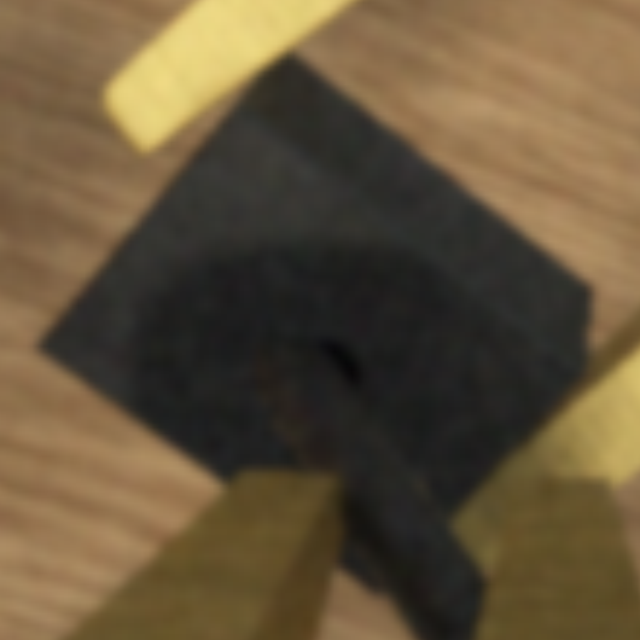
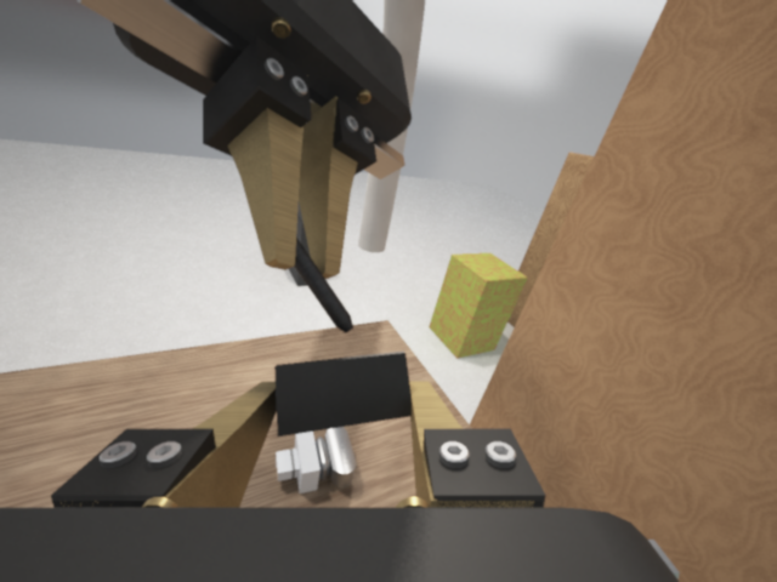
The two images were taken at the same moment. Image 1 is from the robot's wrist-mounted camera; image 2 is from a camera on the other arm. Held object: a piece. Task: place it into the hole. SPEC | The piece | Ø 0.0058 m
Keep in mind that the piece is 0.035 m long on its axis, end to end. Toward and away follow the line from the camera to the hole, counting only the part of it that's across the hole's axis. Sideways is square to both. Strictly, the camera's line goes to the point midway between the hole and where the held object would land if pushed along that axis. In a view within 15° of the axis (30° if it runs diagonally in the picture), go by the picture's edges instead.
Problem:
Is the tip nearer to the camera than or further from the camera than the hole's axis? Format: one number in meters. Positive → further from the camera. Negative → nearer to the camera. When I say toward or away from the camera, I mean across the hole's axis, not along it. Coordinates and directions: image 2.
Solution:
-0.0033

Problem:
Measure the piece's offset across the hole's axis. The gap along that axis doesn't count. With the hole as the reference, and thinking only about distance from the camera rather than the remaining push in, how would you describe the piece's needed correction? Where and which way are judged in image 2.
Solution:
Further from the camera

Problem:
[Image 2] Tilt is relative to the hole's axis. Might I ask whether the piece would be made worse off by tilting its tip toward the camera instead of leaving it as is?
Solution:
No

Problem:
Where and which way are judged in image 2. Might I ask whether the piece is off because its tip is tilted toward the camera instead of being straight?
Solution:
No

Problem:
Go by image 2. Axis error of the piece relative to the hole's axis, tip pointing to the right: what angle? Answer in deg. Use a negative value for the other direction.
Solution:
29

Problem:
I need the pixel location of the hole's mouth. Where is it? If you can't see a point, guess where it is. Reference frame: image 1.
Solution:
[324, 374]

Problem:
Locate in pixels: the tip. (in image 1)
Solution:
[276, 350]

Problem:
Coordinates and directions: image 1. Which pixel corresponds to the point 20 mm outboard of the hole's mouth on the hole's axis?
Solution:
[271, 501]

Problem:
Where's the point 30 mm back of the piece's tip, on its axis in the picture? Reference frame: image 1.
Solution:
[445, 600]

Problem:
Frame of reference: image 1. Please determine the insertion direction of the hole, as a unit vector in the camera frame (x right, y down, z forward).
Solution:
[0.00, -0.24, 0.97]

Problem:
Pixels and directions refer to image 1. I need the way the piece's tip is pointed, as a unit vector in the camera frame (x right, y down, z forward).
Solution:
[-0.52, -0.37, 0.77]

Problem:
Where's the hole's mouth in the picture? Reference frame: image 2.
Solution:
[333, 362]

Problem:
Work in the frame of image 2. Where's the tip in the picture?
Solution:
[349, 330]

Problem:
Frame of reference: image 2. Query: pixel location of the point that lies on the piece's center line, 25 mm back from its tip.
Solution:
[303, 263]

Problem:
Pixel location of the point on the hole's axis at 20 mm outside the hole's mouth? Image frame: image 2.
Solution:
[328, 300]

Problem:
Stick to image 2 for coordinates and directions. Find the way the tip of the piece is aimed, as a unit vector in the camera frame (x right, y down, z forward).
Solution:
[0.55, 0.83, 0.11]

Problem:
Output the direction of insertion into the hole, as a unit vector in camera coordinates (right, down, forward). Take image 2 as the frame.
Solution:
[0.12, 0.96, -0.24]

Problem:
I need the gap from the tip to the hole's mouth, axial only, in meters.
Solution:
0.0090 m

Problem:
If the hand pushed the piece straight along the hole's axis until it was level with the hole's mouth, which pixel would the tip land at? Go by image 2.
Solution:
[352, 359]

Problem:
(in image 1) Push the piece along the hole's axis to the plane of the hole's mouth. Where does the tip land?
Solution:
[300, 302]
